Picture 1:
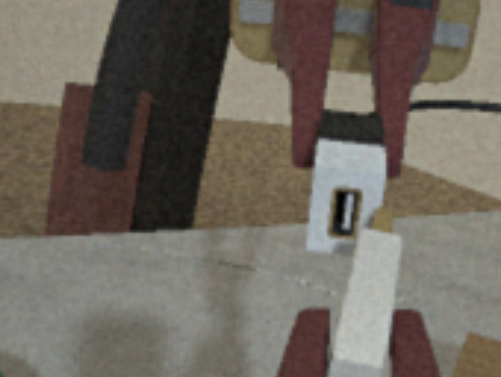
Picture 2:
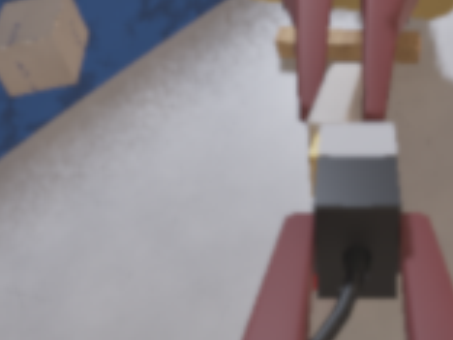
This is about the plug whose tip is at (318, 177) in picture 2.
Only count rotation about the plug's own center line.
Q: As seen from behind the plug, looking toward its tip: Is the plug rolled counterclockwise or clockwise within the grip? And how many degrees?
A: clockwise, 9°

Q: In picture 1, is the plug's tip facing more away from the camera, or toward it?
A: away

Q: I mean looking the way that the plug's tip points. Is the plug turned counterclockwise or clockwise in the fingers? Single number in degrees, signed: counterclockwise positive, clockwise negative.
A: -9

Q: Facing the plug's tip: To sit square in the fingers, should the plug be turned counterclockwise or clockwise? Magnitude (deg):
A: clockwise, 9°
